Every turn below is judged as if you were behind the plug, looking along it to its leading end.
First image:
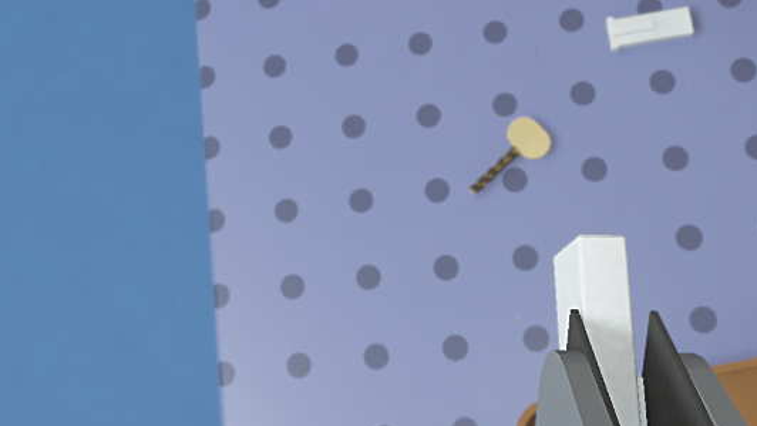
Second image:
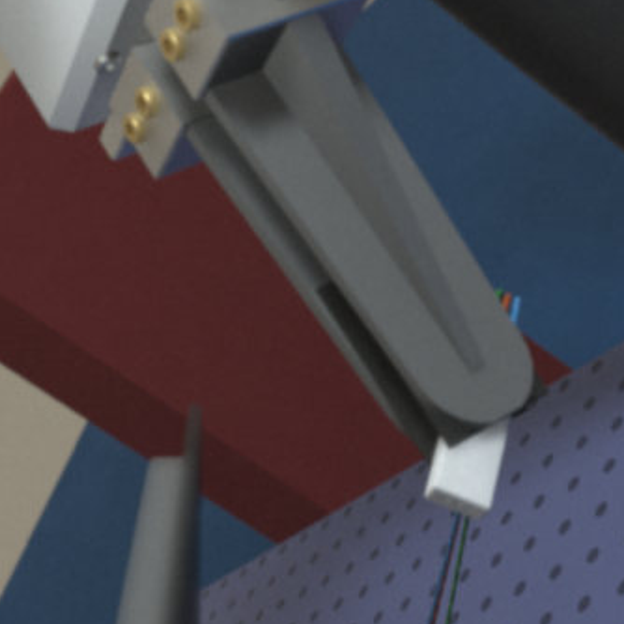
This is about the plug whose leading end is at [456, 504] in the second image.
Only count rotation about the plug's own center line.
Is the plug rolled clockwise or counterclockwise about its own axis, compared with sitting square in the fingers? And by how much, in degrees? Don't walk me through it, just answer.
4 degrees clockwise
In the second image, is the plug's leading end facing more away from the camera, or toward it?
toward
